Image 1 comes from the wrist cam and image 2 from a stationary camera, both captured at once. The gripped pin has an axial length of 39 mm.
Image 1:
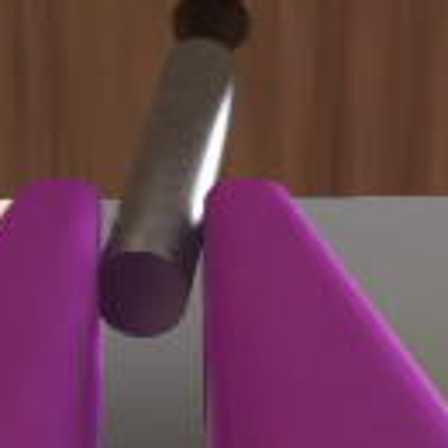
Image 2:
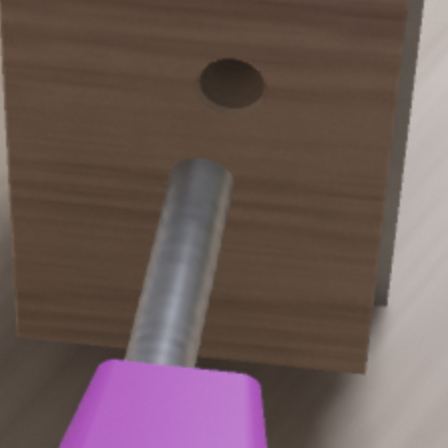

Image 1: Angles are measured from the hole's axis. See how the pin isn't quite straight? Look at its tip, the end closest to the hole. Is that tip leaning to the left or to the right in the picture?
Right
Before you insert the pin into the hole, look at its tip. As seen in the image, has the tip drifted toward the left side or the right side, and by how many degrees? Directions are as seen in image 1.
The right side, 7 degrees
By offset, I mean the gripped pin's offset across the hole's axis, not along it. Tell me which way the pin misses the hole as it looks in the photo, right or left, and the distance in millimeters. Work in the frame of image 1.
Left, 1 millimeter
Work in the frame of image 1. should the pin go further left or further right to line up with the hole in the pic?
further right
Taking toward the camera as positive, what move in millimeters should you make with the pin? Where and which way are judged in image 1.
-2 mm
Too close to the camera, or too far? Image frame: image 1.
Too close.
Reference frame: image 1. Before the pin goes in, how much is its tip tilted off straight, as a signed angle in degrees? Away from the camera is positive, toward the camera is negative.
+4°
